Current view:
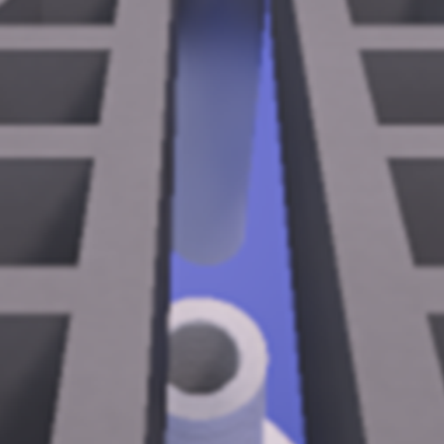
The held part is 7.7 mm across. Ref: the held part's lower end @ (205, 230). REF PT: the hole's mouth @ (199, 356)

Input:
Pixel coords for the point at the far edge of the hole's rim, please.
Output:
(199, 320)

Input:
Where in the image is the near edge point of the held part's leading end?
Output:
(205, 265)

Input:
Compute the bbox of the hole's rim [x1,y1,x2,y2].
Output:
[158, 321, 239, 394]

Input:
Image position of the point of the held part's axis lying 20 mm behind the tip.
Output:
(214, 105)

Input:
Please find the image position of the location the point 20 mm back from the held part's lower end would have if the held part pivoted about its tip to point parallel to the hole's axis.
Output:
(206, 90)

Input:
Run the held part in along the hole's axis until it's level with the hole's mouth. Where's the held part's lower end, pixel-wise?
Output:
(205, 291)

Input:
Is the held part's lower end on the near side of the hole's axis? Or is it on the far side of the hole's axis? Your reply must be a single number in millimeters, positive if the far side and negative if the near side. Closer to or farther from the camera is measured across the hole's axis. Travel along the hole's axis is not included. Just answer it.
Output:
+7.5

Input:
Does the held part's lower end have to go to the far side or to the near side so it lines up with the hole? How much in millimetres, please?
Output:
7.5 mm to the near side

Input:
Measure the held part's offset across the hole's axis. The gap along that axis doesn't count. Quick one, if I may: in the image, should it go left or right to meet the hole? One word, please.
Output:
left

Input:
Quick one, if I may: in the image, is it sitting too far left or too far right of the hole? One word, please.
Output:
right

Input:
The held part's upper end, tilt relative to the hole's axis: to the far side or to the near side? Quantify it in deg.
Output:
5 degrees to the near side

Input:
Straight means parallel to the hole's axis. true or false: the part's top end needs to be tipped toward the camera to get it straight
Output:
false

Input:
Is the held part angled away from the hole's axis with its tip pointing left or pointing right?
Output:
left
